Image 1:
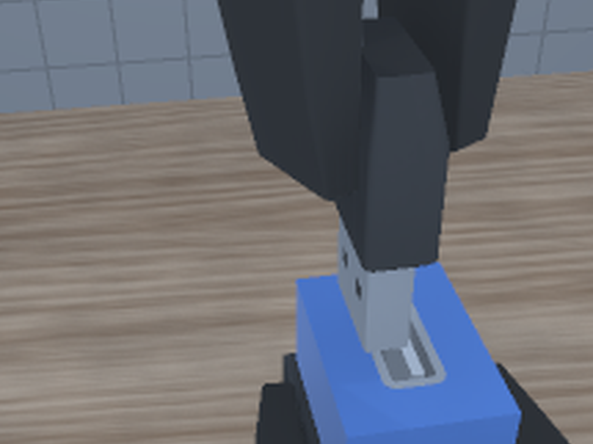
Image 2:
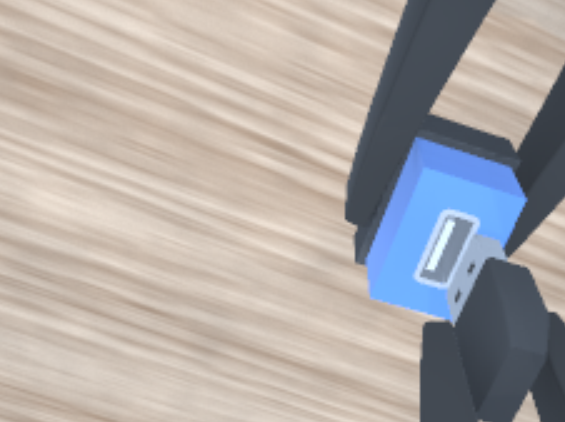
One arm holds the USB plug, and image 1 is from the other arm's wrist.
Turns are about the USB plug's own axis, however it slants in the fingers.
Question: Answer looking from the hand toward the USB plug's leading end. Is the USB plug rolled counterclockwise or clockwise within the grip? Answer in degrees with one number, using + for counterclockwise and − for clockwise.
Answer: -22
